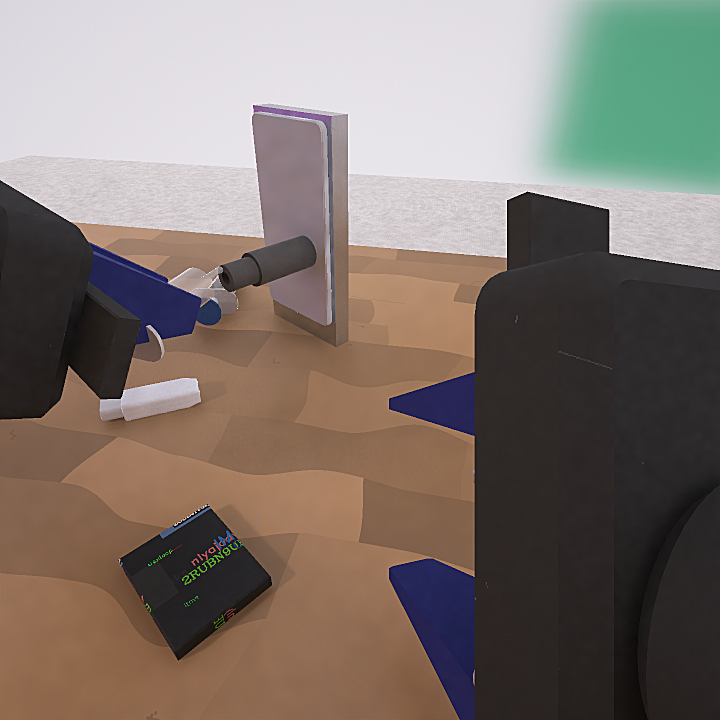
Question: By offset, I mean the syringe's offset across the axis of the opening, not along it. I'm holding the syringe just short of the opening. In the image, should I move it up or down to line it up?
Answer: down
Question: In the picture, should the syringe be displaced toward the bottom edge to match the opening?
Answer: Yes
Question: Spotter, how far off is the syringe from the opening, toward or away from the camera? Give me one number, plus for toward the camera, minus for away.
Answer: +2 mm
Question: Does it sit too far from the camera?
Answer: No.
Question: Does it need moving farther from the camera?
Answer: Yes.
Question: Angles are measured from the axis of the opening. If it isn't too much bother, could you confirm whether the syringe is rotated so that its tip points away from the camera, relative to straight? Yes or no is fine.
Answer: Yes
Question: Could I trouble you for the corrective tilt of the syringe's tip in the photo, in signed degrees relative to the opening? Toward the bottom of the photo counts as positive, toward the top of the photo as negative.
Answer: +12°
